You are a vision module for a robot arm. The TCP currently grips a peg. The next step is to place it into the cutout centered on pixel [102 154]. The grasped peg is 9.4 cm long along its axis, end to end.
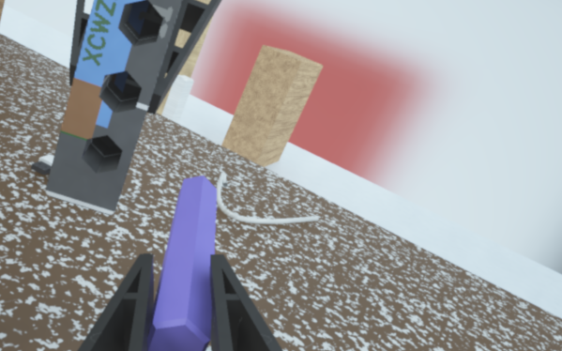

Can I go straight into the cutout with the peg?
Not yet. Tilt the peg's rear end 4.1° right, pivoting on its tip. Shift the peg 37 mm left and 7 mm toward the camera. Then slide it straight in.
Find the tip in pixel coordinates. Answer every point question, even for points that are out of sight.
(197, 192)
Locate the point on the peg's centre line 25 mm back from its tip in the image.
(193, 219)
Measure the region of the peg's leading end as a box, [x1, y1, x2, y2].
[181, 177, 213, 206]
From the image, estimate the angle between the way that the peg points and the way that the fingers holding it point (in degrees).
4.1
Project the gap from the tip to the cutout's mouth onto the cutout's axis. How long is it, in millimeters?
1 mm
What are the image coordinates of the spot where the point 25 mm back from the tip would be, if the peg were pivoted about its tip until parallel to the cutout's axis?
(199, 219)
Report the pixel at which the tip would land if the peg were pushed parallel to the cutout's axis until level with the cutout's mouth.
(197, 191)
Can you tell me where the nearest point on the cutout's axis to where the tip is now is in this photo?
(101, 155)
